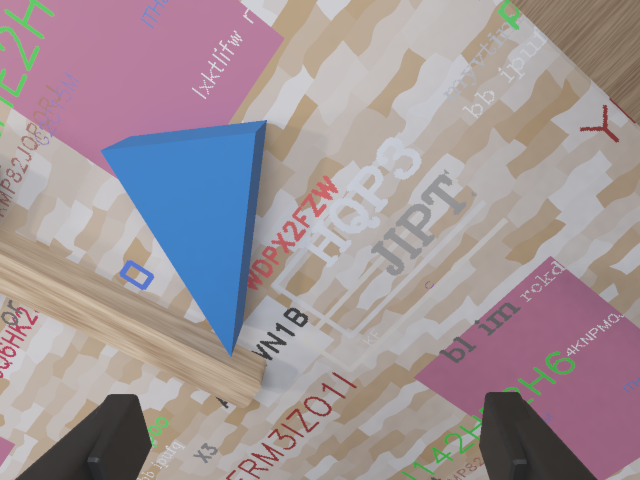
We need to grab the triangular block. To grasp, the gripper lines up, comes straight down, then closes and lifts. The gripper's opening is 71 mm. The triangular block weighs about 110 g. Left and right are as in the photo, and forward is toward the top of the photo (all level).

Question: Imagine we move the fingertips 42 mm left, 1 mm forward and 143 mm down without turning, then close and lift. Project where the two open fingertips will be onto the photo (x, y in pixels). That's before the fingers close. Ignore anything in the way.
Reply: (177, 197) and (316, 192)

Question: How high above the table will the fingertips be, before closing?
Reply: 8 mm

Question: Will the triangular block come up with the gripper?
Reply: No
